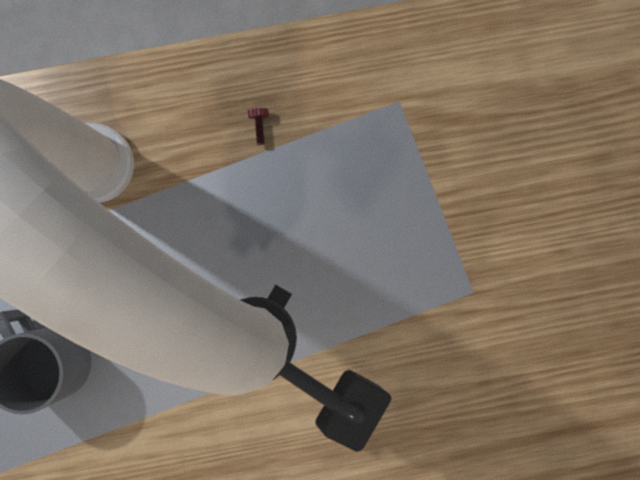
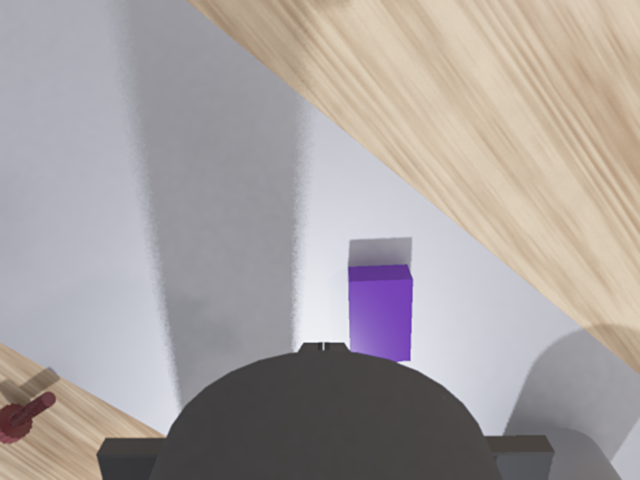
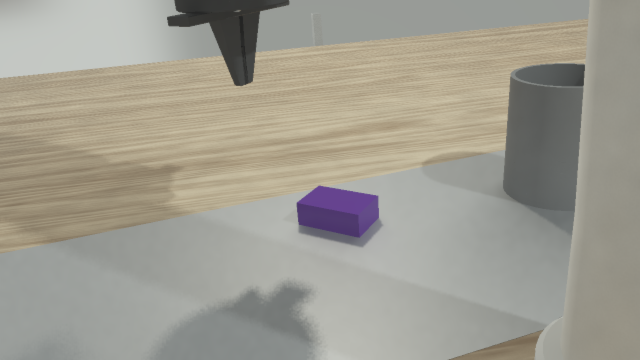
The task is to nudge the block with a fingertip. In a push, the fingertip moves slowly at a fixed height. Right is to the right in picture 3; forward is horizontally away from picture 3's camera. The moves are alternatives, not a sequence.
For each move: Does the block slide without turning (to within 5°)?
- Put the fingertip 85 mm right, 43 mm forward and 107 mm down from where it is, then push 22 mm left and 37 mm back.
Yes.
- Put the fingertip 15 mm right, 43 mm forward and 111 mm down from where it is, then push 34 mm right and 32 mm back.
Yes.
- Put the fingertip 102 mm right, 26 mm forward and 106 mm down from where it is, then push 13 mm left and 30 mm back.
No.
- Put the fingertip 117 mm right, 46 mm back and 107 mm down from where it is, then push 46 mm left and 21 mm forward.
No.
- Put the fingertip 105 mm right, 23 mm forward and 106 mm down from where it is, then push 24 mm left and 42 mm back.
No.
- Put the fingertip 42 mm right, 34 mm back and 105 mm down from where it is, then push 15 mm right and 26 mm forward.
Yes.
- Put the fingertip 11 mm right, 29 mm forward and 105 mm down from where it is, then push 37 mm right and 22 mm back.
Yes.
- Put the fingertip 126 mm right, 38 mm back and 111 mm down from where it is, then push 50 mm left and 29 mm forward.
Yes.
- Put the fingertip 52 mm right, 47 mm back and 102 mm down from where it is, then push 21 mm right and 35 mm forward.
No.
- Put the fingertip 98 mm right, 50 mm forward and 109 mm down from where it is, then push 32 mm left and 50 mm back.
No.
